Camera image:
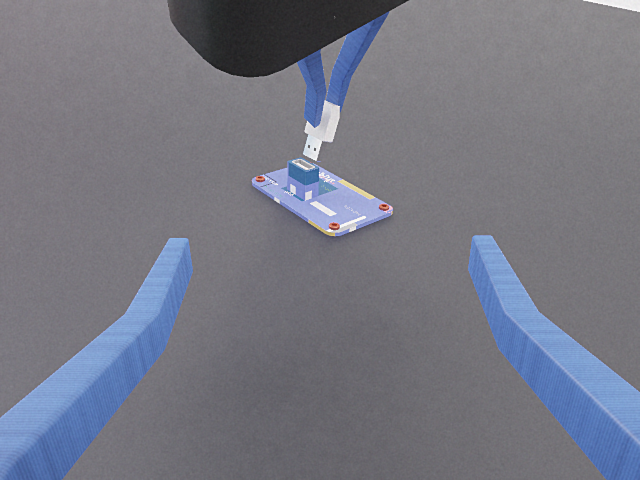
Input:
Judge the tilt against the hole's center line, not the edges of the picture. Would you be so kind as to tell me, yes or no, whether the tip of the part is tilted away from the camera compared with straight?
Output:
No

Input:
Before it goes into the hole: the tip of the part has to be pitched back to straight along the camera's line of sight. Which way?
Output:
Away from the lens

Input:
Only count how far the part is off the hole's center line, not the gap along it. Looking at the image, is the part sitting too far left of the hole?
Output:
No

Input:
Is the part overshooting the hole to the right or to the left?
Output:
right

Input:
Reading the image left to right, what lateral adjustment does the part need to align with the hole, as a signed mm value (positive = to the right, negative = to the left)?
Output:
-4.9 mm

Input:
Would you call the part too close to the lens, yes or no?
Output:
Yes

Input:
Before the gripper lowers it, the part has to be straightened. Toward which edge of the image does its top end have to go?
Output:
Left
